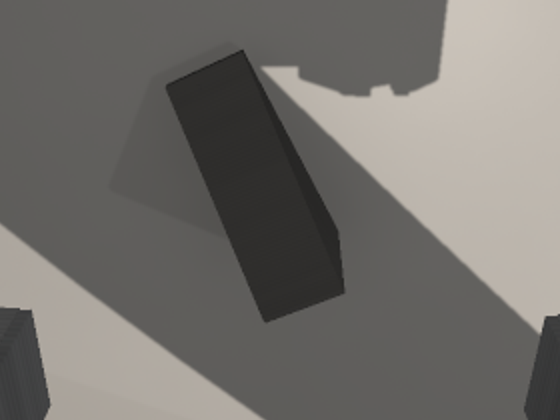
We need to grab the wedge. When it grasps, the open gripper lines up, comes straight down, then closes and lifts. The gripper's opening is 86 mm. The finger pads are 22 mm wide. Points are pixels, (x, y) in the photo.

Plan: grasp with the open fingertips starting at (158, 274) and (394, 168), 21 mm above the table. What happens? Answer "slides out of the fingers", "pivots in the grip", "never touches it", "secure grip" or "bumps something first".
secure grip
